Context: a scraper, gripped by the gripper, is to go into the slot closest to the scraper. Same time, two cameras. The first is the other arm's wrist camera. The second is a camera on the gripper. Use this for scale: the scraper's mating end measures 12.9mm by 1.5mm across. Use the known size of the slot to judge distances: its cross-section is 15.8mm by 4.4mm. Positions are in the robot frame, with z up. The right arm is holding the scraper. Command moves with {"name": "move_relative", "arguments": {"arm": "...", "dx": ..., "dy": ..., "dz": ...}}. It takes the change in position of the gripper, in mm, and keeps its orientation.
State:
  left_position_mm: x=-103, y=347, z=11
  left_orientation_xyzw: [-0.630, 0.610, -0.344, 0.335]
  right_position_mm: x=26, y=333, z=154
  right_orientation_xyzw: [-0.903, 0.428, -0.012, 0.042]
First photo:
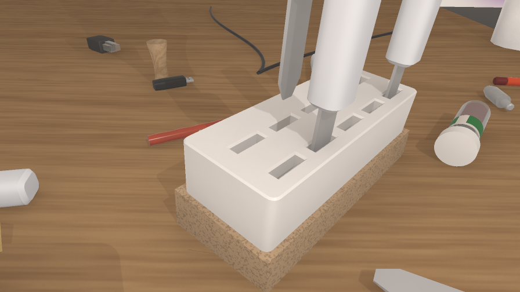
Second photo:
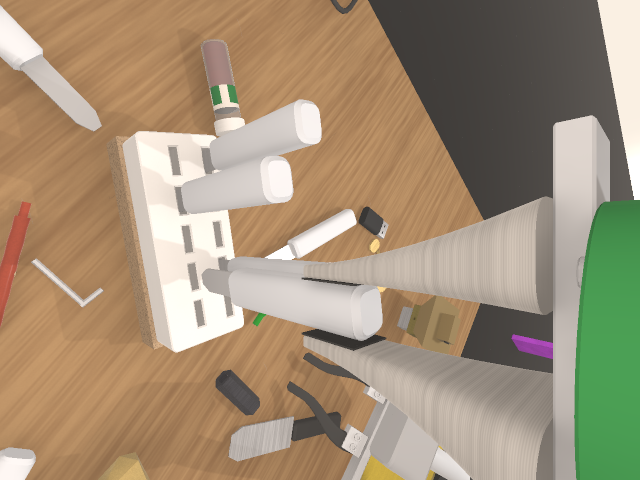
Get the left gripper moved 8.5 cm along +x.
{"name": "move_relative", "arguments": {"arm": "left", "dx": 85, "dy": 0, "dz": 0}}
